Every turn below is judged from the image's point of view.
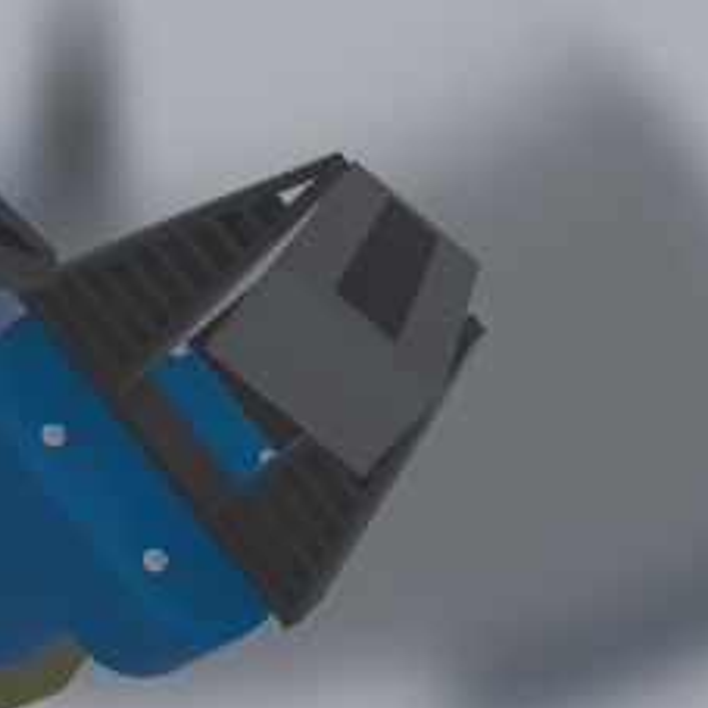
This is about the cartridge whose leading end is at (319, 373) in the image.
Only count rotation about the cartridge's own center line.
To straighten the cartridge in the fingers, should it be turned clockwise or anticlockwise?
Clockwise
